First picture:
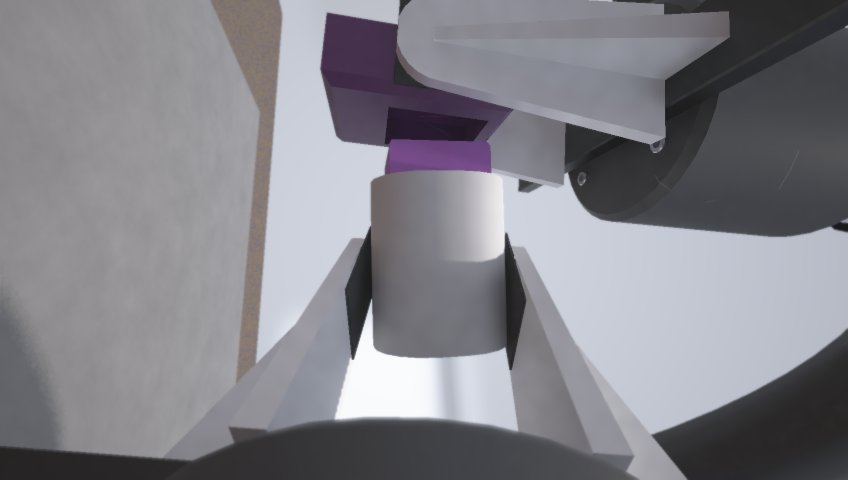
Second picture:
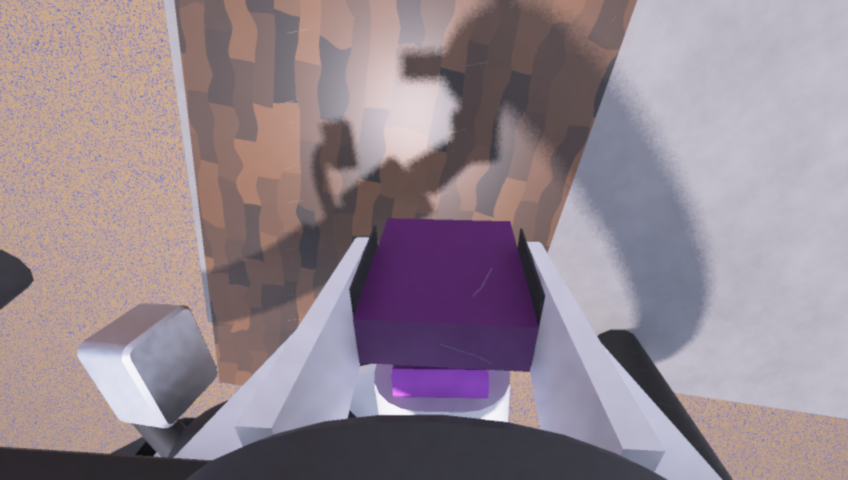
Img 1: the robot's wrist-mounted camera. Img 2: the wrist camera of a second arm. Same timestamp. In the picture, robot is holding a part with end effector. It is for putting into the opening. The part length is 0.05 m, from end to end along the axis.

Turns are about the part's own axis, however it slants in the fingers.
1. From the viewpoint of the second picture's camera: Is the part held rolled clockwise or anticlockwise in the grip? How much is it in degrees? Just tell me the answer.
11° anticlockwise
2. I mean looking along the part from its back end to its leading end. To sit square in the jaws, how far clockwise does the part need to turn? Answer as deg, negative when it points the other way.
-11
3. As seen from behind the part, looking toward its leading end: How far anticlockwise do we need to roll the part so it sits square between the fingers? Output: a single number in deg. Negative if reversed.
+11
